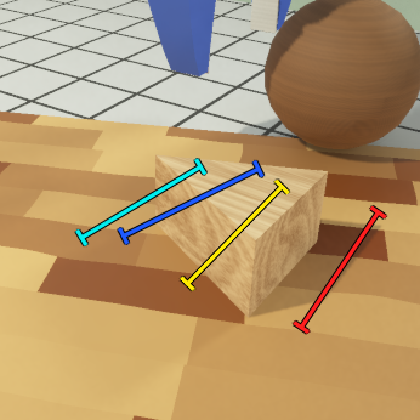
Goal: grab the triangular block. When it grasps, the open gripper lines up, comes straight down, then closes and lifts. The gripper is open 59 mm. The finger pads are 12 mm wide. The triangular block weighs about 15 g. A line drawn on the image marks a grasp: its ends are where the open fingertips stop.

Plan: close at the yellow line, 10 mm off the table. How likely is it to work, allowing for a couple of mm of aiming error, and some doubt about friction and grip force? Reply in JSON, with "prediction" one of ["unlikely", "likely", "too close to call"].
{"prediction": "likely"}
